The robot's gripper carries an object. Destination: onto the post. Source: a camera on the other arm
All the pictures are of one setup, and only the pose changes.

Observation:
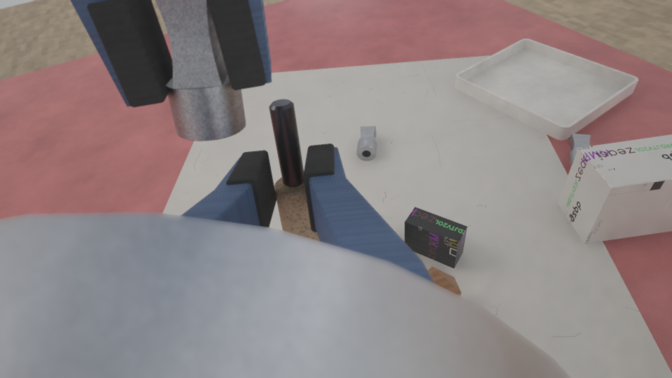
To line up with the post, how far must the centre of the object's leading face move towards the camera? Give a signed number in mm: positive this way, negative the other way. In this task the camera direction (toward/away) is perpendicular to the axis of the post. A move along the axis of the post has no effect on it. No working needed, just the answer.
-12
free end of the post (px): (280, 102)

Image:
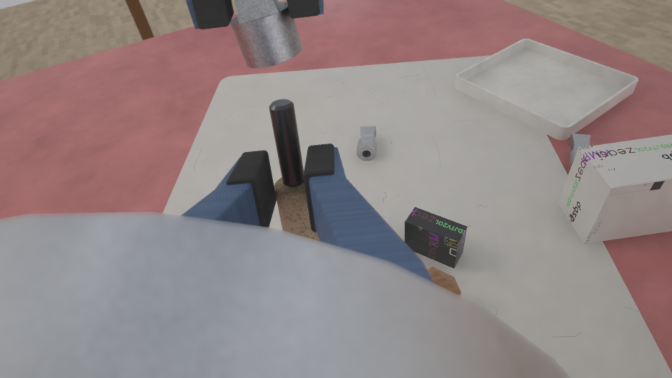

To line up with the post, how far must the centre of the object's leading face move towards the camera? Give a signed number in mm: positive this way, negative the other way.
+10
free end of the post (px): (280, 102)

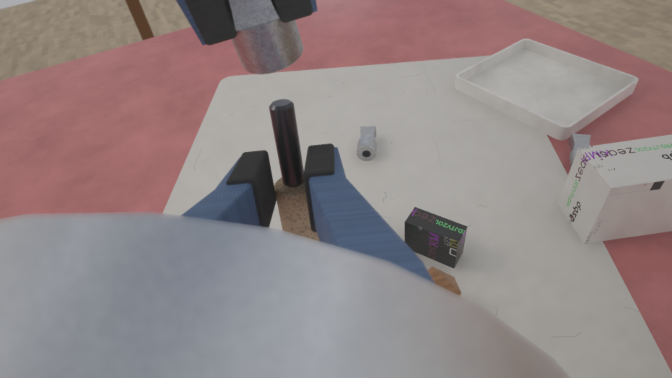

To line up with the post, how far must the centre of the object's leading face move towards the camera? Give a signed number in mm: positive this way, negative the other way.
+1
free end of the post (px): (280, 102)

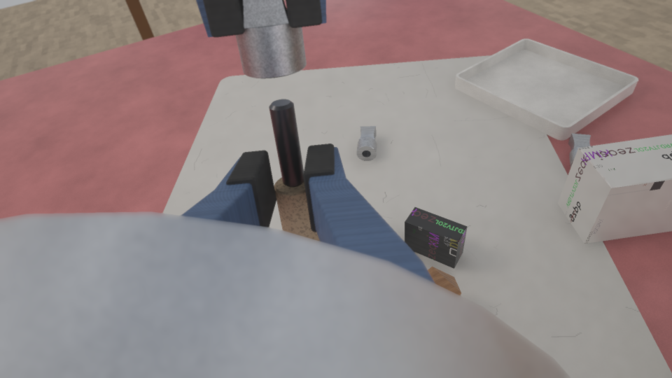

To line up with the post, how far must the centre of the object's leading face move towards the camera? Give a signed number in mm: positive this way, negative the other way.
0
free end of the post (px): (280, 102)

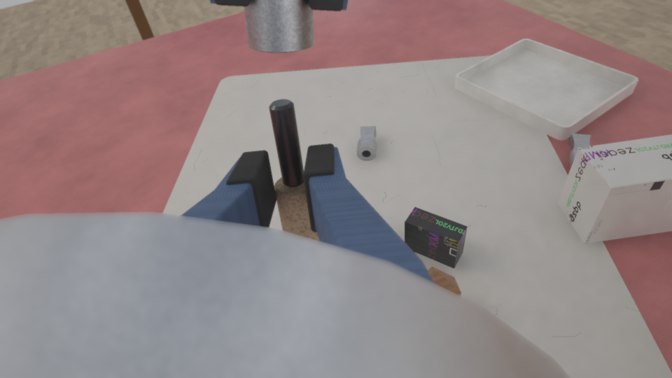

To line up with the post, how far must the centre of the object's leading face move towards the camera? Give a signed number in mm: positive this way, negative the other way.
-1
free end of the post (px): (280, 102)

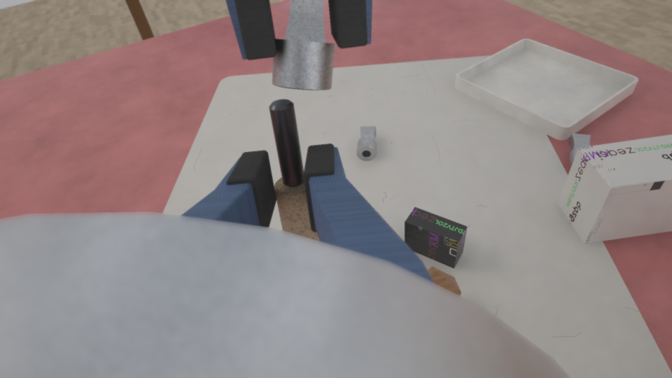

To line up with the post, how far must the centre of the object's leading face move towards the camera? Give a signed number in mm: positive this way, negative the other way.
+4
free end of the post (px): (280, 102)
